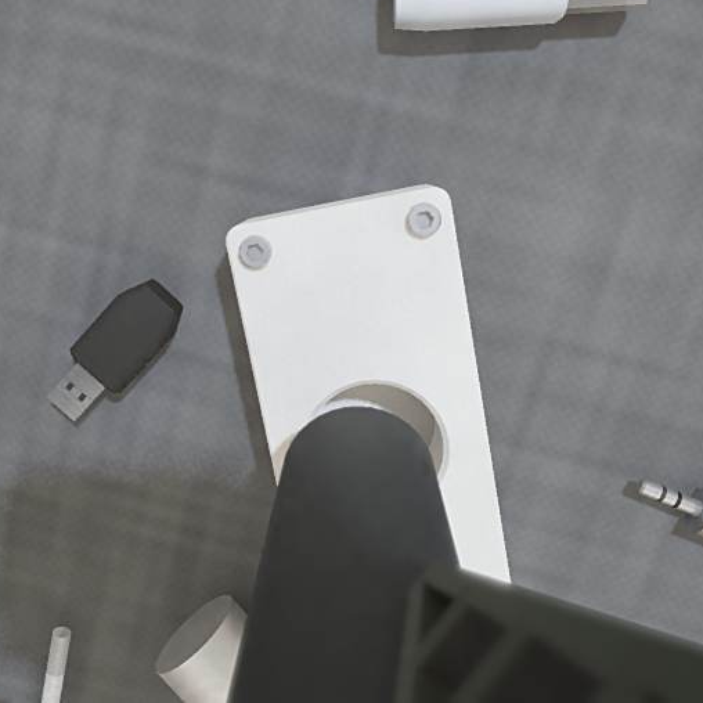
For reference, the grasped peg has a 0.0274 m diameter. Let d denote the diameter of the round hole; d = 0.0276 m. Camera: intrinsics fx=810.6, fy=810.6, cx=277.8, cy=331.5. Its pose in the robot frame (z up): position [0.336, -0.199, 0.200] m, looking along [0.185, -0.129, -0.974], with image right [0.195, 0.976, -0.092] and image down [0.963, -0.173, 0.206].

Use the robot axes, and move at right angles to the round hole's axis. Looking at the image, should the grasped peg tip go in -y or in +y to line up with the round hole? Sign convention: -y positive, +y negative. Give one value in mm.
-3.1

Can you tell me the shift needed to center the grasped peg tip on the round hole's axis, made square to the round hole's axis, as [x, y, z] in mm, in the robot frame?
[2.2, 3.1, 0.0]

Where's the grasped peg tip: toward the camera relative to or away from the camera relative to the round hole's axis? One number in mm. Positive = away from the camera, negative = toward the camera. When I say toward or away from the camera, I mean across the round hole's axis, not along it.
-1.7

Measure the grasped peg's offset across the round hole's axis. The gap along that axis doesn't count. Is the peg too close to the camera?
Yes.

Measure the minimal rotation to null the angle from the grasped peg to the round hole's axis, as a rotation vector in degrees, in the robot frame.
[0, 0, 0]

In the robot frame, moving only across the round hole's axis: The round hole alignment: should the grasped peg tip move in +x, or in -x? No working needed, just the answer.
+x

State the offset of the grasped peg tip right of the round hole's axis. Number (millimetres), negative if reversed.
-3.3
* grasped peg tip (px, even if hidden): (357, 476)
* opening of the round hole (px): (374, 451)
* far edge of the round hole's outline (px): (377, 515)
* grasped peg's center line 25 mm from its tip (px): (358, 539)
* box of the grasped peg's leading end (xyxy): [291, 412, 425, 538]
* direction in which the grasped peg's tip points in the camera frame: [0.09, -0.21, 0.97]
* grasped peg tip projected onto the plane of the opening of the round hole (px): (357, 443)
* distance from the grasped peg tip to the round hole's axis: 3.7 mm
